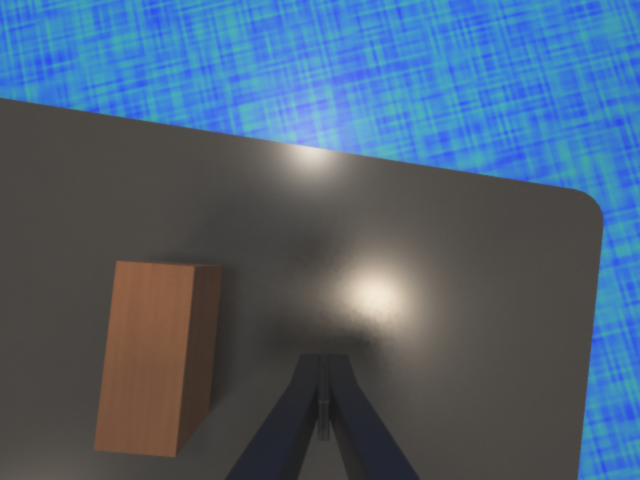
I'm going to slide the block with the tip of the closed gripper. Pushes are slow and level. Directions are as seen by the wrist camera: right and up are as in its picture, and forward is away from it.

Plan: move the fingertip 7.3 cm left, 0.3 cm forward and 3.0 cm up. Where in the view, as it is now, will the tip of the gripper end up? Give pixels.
[153, 297]

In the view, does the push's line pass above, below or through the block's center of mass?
Above it

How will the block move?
It slides, and turns counterclockwise by about 35° (seen from above).

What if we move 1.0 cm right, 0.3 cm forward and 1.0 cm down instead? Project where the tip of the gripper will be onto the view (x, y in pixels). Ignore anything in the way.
[347, 390]
